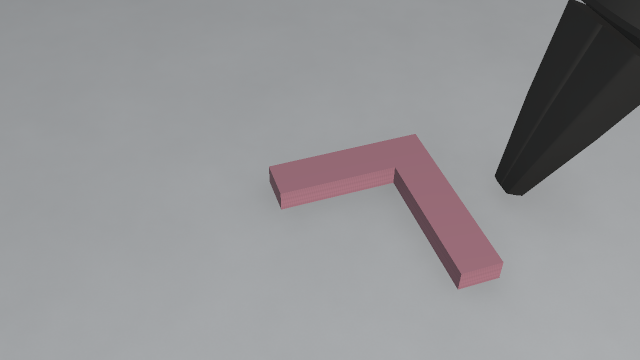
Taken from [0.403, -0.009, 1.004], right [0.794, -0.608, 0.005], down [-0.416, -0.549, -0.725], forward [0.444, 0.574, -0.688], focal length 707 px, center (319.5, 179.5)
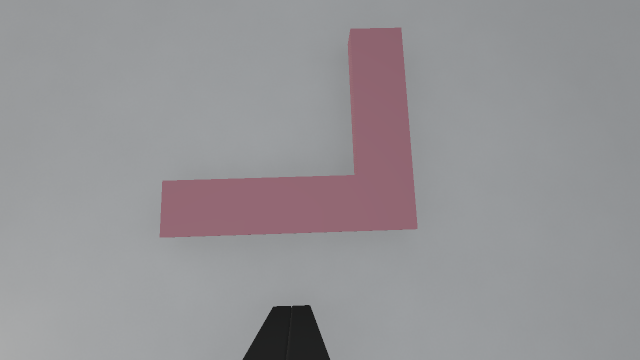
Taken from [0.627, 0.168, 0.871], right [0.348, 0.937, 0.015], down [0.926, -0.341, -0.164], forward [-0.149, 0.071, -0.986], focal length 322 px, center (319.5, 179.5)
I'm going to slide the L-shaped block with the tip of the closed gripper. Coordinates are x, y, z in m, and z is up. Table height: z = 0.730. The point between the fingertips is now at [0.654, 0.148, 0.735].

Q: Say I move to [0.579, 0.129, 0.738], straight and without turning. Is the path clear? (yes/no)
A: no
